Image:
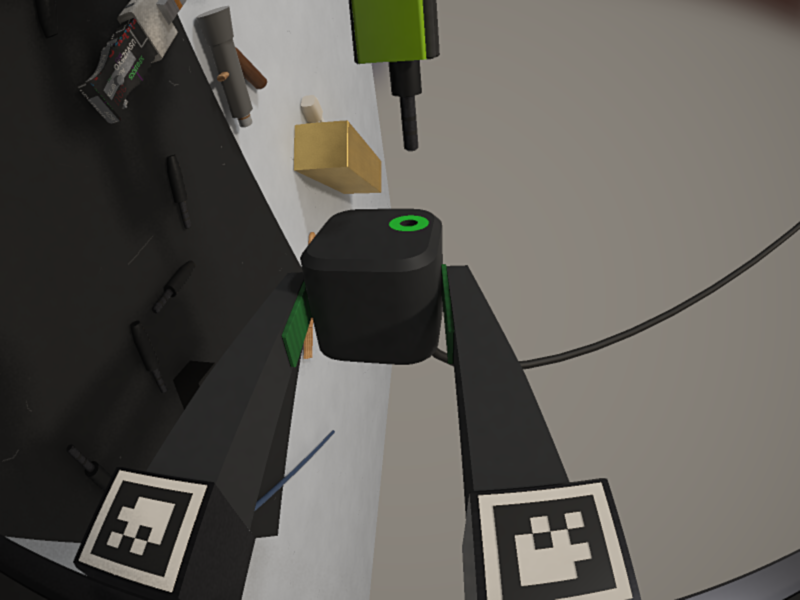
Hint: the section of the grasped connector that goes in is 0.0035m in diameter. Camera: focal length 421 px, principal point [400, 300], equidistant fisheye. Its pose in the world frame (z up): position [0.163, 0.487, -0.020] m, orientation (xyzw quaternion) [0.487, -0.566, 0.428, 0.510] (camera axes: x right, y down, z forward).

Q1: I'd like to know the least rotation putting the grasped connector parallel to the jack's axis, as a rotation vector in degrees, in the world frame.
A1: [0, 0, -8]
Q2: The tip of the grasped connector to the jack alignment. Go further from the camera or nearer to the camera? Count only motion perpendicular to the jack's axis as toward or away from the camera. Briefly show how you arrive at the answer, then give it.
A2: Leading end at [411, 149], jack at [408, 223]
Gap along the axis ≈ 15.1 mm
Pushed straight in, it lands at [414, 208]
Its miss has a component of 14.7 px further from the camera
Scale that way ≈ 1.54 px/mm
Offset = 14.7 / 1.54 = 9.5 mm
Answer: nearer
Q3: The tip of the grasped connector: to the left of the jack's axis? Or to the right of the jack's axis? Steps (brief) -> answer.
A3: Leading end at [411, 149], jack at [408, 223]
Gap along the axis ≈ 15.1 mm
Pushed straight in, it lands at [414, 208]
Its miss has a component of 6.4 px to the right
Scale that way ≈ 4.18 px/mm
Offset = 6.4 / 4.18 = 1.5 mm
Answer: right
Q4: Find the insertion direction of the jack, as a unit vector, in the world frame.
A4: [-0.91, -0.41, 0.01]
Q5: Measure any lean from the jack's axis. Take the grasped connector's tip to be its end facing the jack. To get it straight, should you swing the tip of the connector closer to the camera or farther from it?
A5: closer
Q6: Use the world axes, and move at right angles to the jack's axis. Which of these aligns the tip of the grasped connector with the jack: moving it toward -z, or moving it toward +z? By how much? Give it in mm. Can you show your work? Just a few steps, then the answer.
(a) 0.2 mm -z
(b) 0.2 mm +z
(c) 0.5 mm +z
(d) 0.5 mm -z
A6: Move to the right ≈ -1.5 mm, along [0.05, -0.08, 1.00]
Move further from the camera ≈ -9.5 mm, along [0.41, -0.91, -0.10]
z: -1.5 × 1.0 + -9.5 × -0.1 = -0.5 mm
Answer: d
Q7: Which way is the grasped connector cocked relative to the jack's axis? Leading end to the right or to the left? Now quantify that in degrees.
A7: right, 1°
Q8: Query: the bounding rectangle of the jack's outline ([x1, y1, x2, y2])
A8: [399, 219, 418, 226]
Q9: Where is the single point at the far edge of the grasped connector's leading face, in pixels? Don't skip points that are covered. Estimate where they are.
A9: [411, 147]
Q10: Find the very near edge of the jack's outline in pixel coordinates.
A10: [409, 226]
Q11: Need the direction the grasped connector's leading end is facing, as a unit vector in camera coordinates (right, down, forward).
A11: [0.08, 0.75, 0.66]
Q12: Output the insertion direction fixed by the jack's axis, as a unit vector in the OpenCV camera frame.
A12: [0.06, 0.83, 0.55]
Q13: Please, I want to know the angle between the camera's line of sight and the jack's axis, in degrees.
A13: 67°
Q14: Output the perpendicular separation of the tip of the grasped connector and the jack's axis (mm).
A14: 9.7 mm
